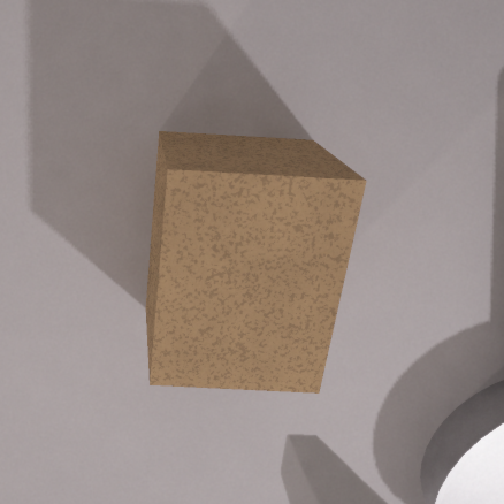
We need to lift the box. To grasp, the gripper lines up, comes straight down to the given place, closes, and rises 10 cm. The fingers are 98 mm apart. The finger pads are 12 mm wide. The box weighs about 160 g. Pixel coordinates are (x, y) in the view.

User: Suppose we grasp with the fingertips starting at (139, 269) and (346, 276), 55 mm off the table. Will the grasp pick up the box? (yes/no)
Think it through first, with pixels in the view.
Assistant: Way in: clear.
The fingers overlap it by 26 mm from their tips.
Width at the pads: 79 mm
Once gripped, the pads press on it head-on.
Weight: about 160 g
Center of mass: (235, 256), 3 mm horizontally from the middle of where it's gripped
The pads can hold that.
Answer: yes
